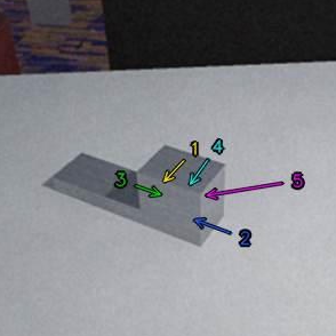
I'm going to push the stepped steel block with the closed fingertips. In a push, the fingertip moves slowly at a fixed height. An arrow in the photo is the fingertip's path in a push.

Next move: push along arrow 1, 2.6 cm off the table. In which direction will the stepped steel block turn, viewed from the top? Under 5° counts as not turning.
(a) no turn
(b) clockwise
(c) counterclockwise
a
